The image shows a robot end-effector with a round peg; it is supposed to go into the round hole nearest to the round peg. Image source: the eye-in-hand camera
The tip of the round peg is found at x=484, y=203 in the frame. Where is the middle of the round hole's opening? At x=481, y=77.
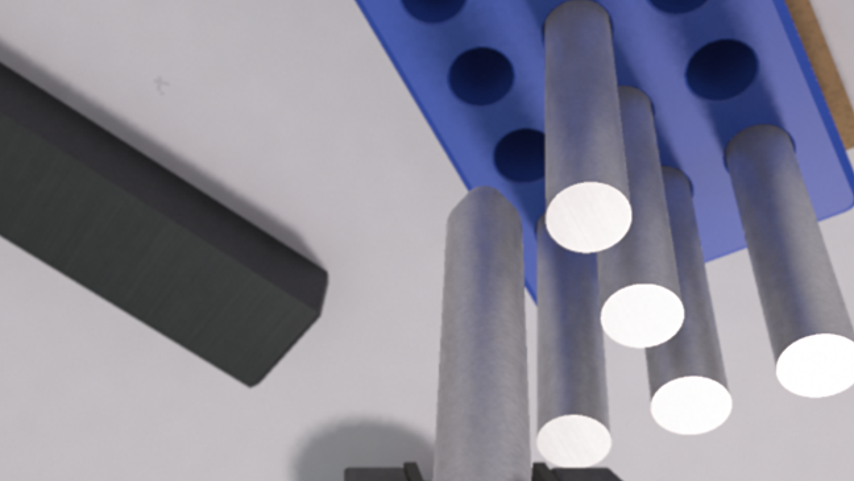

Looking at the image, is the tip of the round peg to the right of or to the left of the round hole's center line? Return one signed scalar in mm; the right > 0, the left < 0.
1.6

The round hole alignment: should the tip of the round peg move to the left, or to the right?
left

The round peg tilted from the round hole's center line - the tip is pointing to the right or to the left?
left

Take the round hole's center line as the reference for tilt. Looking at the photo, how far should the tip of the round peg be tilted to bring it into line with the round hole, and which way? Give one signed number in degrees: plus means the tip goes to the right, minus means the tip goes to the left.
1.7°
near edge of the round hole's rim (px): x=483, y=48
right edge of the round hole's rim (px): x=513, y=78
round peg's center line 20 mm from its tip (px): x=483, y=301
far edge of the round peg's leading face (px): x=482, y=220
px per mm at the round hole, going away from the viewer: 6.5
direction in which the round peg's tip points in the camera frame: [0.17, -0.61, 0.77]
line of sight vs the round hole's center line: 25.6°

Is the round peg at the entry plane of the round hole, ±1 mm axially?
no
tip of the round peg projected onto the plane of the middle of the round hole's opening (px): x=492, y=79
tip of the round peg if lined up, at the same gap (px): x=470, y=201
